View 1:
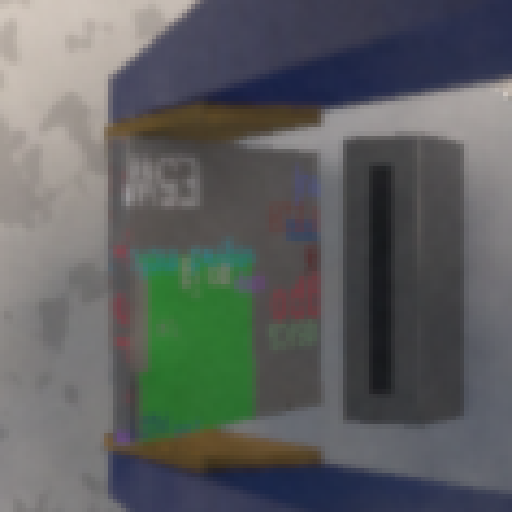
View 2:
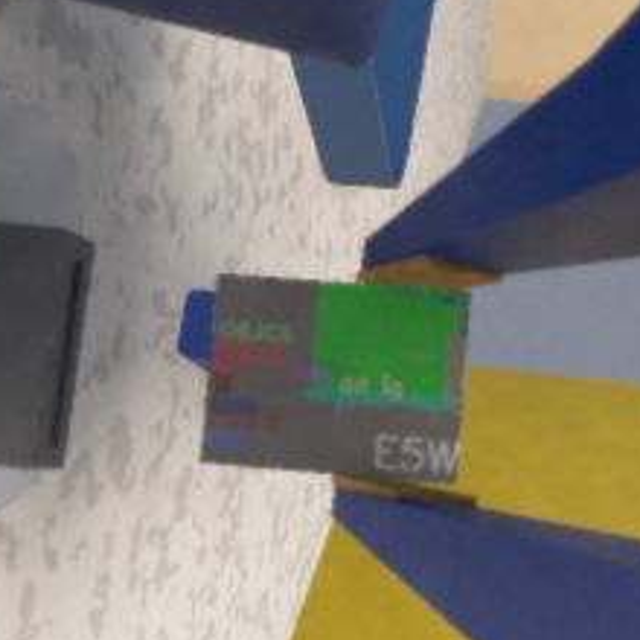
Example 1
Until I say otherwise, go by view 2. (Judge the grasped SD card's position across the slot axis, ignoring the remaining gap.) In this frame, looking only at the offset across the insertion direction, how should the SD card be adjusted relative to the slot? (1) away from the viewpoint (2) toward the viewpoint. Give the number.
1

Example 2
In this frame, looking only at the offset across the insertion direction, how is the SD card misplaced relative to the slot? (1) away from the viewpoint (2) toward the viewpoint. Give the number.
2

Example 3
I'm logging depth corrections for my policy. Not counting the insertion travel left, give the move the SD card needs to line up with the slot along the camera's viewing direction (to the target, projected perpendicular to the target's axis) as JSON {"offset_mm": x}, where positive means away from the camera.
{"offset_mm": 1.3}

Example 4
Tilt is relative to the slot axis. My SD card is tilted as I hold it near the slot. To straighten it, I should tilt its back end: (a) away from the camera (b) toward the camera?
b

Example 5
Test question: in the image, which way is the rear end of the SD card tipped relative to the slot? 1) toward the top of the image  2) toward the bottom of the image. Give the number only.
1

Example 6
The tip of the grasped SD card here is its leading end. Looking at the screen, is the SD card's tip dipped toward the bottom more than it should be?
Yes

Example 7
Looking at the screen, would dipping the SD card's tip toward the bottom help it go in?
No
